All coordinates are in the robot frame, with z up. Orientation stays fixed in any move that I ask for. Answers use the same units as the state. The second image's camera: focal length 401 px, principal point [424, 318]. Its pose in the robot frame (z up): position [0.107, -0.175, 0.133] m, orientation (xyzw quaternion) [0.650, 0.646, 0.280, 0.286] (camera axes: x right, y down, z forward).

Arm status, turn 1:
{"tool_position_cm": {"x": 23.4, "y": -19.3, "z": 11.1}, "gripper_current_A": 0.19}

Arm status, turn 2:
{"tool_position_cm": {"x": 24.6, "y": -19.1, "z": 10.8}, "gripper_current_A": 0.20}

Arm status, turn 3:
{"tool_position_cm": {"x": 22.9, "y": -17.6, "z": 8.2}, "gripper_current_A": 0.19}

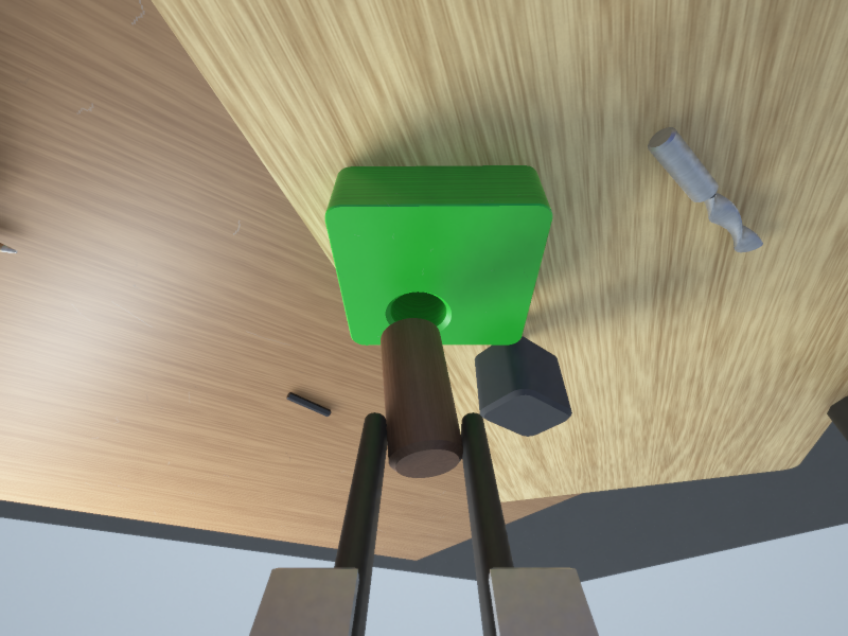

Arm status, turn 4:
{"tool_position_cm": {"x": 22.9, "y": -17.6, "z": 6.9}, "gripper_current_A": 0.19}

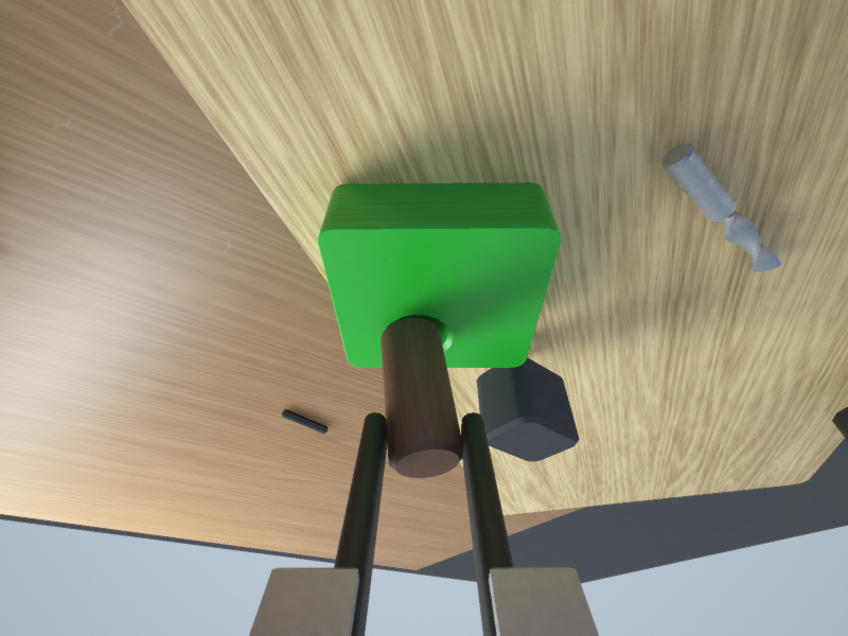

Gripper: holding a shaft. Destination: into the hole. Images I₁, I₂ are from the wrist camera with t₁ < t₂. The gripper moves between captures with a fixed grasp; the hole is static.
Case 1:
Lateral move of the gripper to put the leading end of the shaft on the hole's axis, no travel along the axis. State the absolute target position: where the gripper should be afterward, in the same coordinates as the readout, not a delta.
{"x": 23.3, "y": -17.3, "z": 6.9}
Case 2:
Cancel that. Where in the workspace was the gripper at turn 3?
{"x": 22.9, "y": -17.6, "z": 8.2}
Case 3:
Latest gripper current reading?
0.19 A
